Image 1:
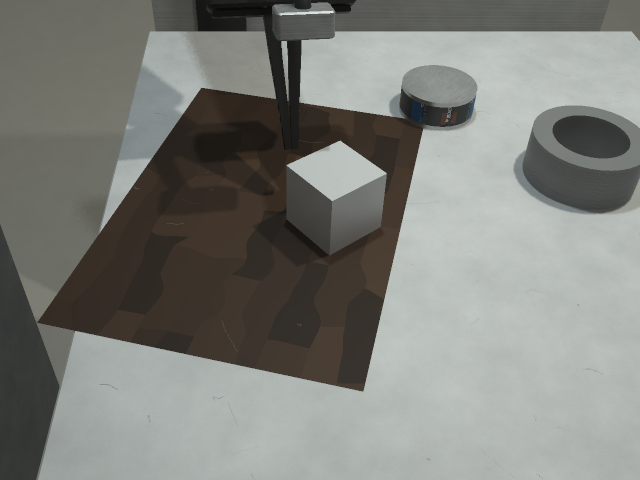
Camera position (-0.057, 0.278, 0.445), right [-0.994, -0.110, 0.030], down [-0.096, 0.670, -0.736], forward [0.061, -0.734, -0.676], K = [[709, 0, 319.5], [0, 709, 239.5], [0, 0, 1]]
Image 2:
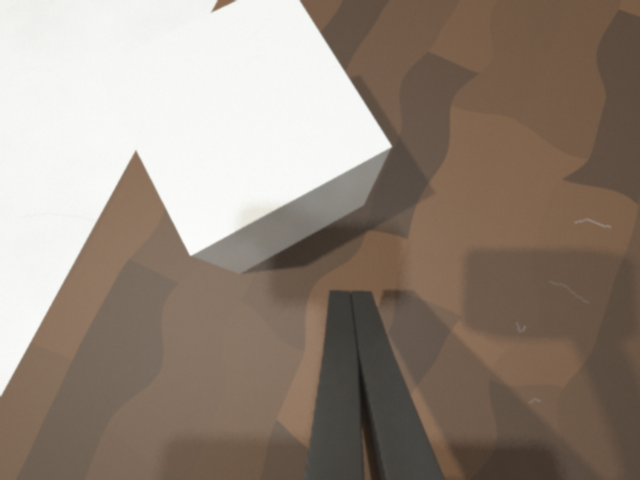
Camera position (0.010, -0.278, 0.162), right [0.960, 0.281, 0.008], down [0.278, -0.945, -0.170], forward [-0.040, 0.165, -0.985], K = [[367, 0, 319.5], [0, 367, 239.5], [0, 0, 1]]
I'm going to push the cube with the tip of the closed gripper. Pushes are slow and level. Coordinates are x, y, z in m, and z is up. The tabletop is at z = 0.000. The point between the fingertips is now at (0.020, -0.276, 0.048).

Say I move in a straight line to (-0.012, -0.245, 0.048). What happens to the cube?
It slides along with almost no turn.
